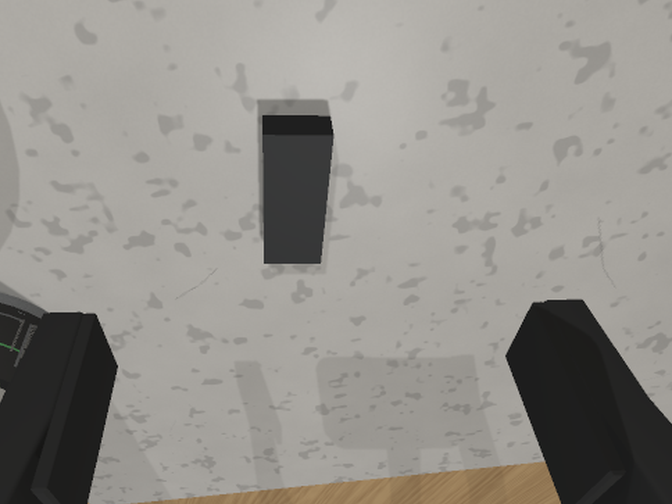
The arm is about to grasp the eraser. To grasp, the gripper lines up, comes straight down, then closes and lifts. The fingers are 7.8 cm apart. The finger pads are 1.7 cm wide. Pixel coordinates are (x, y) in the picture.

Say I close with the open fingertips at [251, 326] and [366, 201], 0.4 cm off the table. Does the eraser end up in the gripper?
No
